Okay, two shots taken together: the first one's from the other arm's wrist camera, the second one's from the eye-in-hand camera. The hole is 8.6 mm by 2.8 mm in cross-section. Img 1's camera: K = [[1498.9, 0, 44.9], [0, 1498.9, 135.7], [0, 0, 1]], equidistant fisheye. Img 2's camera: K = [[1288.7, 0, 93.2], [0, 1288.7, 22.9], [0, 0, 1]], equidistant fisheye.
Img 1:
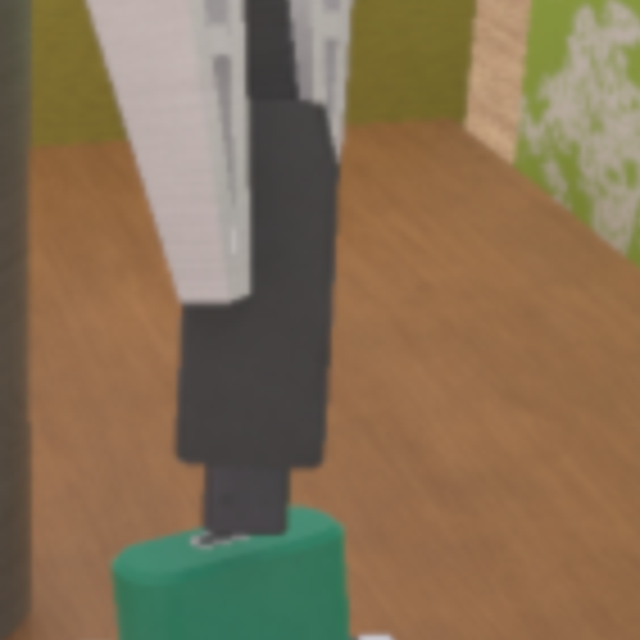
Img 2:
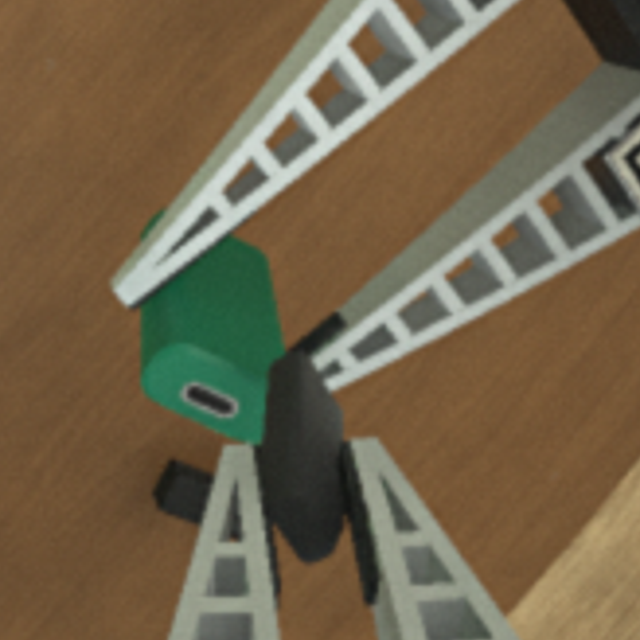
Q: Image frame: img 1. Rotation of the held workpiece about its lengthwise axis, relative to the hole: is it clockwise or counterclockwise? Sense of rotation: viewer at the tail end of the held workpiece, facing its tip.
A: Clockwise
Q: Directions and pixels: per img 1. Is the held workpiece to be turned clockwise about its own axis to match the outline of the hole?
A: No
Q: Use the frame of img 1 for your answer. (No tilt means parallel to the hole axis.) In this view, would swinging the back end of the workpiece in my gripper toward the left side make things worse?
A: No
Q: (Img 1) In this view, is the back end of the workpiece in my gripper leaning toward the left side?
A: No
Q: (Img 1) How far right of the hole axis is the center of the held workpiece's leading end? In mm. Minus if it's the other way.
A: 1
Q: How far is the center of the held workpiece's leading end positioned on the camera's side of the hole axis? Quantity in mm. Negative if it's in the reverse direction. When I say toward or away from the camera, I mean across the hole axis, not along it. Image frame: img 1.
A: 17
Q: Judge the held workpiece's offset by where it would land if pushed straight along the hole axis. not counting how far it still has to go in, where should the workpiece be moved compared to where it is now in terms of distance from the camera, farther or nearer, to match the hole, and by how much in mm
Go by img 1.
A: farther, 17 mm
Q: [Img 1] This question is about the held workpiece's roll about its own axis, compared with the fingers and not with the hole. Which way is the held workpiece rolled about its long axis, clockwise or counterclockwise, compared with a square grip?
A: Counterclockwise
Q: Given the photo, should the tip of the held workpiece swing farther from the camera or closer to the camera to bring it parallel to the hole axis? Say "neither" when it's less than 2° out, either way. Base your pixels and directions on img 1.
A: Farther
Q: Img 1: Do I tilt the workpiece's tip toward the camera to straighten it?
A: No.
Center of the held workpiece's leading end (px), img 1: (244, 531)
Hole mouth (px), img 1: (233, 533)
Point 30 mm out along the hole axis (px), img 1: (207, 262)
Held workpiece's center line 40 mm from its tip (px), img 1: (264, 112)
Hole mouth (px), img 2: (210, 400)
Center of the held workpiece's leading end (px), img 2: (307, 367)
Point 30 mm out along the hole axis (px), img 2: (220, 524)
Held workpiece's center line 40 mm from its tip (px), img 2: (300, 524)
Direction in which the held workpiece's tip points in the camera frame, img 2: [0.16, -0.25, 0.95]
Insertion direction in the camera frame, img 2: [0.03, -0.33, 0.94]
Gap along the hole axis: 6 mm
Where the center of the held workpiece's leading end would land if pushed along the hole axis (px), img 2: (302, 344)
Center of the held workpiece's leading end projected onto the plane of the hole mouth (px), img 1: (249, 592)
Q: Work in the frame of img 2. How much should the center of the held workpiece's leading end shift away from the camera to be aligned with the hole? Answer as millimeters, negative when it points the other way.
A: 8
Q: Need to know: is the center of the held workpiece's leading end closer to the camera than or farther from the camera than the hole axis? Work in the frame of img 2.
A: Closer
